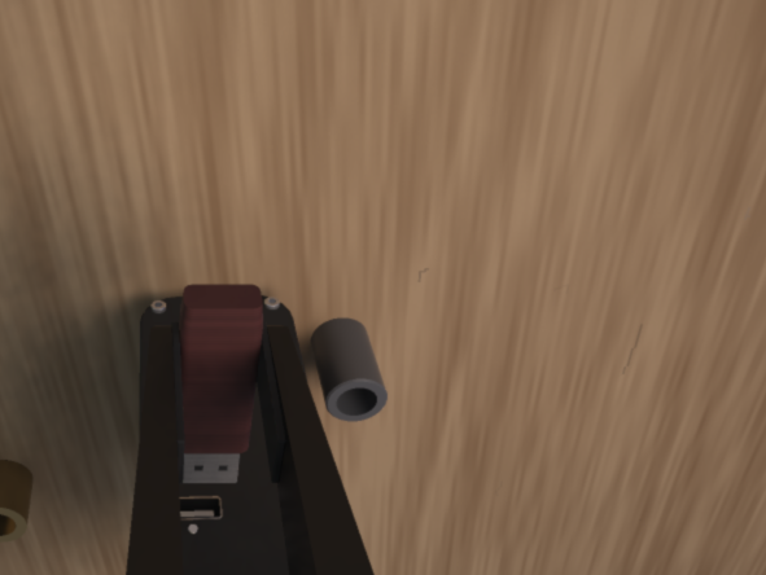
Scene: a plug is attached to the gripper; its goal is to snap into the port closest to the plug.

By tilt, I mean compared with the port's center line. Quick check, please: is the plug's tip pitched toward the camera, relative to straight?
No

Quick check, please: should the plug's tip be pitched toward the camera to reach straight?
Yes

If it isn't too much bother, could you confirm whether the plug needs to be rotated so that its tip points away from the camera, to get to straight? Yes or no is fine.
No

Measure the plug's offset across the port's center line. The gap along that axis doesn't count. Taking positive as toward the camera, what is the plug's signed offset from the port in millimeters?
-3.0 mm

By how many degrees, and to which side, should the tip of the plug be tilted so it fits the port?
2° to the right

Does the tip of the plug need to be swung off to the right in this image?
Yes.

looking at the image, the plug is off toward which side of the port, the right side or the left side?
the right side

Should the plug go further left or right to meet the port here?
left

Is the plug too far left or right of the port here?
right
